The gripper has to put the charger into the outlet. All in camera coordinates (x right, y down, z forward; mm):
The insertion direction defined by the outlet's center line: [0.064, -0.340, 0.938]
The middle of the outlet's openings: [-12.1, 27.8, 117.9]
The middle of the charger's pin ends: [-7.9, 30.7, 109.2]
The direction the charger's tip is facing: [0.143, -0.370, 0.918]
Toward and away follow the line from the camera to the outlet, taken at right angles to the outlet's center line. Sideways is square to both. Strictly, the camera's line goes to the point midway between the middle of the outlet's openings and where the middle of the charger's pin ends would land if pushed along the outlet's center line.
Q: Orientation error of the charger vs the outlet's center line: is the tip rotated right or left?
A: Right
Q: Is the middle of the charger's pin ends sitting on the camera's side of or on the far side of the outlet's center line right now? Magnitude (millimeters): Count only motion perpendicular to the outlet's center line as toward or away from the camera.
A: Camera's side, 1 mm
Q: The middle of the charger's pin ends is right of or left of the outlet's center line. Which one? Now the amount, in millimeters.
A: Right, 5 mm
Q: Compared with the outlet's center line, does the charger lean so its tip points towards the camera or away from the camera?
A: Towards
